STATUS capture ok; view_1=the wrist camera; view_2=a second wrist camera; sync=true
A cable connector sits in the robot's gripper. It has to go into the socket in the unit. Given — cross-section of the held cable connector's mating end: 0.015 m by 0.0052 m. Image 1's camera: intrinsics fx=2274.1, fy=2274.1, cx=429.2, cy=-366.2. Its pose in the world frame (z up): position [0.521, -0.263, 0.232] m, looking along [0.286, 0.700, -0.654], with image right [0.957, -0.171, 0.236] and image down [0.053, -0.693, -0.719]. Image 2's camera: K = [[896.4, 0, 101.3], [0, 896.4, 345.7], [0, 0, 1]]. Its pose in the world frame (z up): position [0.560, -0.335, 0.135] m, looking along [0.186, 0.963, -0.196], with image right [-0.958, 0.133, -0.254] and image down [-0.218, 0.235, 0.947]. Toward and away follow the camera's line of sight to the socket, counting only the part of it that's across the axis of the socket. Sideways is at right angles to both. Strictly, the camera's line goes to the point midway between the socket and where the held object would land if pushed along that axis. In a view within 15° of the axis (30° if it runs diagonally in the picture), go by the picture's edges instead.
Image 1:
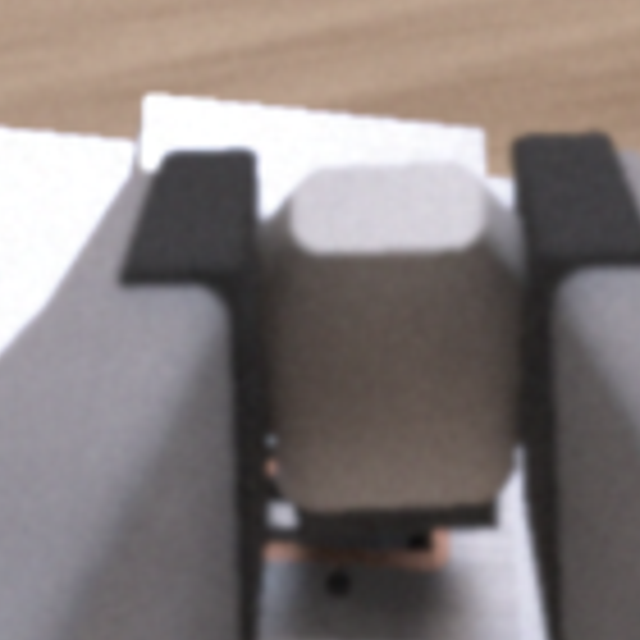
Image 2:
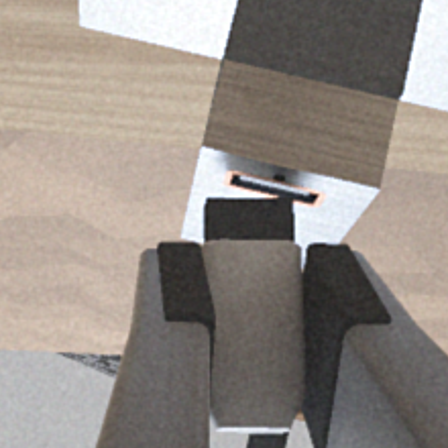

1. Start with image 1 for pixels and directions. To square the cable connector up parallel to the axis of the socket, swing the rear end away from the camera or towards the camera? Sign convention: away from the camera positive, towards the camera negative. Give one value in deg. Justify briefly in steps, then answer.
Tip at (397, 502)
30 mm back along its center line: (390, 284)
If it were straight, that would be at (500, 287)
The difference has a component of 39.9 px towards the camera
At about 13.05 px/mm, that's 39.9 / 13.05 = 3.1 mm
Its rear end leans asin(3.1 / 30) = 6° that way, so its tip points away from the camera
So: 6
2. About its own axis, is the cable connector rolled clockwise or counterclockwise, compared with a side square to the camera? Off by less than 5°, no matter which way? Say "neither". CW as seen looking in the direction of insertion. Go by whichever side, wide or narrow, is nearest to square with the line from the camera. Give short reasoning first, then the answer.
Across its tip, its midline runs from (295, 506) to (498, 498)
Square to the camera, that would run from (295, 506) to (498, 498)
So it's rolled about 0°
So: neither
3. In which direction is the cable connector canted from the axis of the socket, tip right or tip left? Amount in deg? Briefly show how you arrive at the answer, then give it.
Tip at (397, 502)
30 mm back along its center line: (390, 284)
If it were straight, that would be at (500, 287)
The difference has a component of 101.3 px left
At about 15.46 px/mm, that's 101.3 / 15.46 = 6.6 mm
Its rear end leans asin(6.6 / 30) = 13° that way, so its tip points right
So: Right, 13°
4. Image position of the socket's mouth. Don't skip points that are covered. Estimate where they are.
(335, 512)
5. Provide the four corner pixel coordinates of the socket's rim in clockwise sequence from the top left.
(236, 471), (432, 485), (435, 554), (235, 541)
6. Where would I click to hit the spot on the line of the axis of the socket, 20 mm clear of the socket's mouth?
(396, 378)
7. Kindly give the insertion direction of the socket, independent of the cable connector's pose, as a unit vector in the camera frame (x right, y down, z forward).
[-0.24, 0.72, 0.65]
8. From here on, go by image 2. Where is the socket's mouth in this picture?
(273, 189)
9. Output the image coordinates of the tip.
(247, 202)
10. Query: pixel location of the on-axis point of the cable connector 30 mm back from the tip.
(251, 374)
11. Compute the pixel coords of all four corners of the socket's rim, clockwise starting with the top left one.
(232, 173), (320, 194), (313, 205), (228, 185)
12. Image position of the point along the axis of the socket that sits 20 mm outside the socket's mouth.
(248, 297)
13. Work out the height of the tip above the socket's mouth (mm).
3.7 mm
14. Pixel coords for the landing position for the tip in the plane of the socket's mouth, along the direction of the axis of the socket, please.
(252, 182)
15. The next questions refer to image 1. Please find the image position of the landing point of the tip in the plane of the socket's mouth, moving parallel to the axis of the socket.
(385, 525)
